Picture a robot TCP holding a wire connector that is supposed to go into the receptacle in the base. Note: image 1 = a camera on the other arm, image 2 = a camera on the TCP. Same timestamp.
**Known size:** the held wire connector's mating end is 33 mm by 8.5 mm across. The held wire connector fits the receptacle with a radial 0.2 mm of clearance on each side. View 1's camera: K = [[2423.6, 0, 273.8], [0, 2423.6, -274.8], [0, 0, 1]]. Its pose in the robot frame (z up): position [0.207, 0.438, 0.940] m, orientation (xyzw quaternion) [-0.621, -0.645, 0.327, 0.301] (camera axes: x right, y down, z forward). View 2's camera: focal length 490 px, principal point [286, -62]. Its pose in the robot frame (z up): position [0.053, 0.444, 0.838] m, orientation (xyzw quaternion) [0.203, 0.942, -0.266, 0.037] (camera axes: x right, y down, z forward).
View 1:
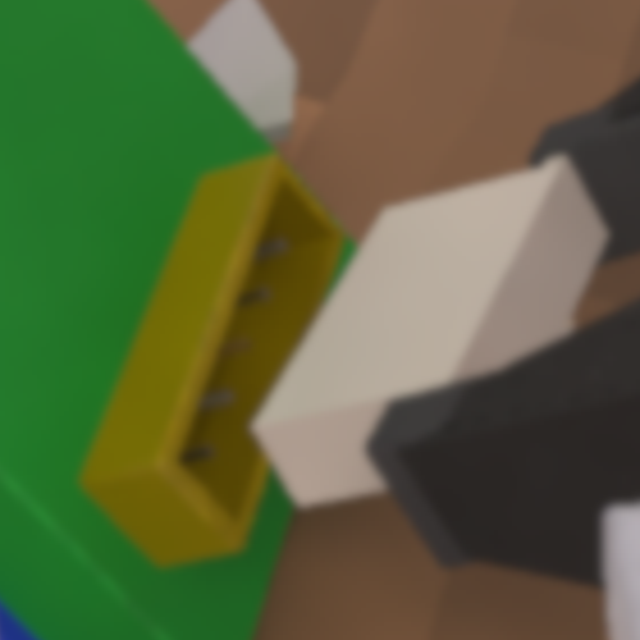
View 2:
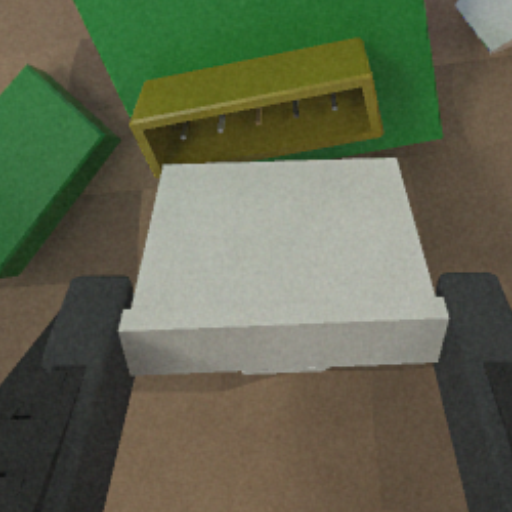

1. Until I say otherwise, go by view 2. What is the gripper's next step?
Roll the wire connector 13 degrees counterclockwise, as seen from its rear end. Shift the wire connector 3.6 mm left and 4.7 mm closer to the camera. Then push it straight in.
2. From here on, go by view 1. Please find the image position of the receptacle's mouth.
[260, 341]
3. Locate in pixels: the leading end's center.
[341, 349]
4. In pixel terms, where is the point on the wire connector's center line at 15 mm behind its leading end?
[479, 318]
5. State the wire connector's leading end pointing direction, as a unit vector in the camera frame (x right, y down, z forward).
[-0.80, 0.32, 0.51]
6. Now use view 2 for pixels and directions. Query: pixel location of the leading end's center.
[280, 180]
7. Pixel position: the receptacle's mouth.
[257, 130]
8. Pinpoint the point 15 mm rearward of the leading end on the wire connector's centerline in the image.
[283, 291]
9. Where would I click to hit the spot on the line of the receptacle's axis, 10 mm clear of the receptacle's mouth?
[255, 189]
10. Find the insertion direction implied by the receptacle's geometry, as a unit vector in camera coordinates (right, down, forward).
[-0.02, -0.41, 0.91]
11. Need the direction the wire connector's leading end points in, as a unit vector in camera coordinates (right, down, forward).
[-0.04, -0.44, 0.90]
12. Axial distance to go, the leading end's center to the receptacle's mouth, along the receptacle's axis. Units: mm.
4.7 mm
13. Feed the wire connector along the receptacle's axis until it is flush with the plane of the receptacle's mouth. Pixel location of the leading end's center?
[280, 153]
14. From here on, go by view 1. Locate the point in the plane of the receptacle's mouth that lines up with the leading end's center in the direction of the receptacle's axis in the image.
[301, 359]
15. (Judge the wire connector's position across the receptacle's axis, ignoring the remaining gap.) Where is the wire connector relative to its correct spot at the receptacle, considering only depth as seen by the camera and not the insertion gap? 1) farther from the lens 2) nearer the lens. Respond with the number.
1
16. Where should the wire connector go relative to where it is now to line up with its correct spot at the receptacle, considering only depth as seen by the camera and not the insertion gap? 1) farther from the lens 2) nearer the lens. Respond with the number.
2
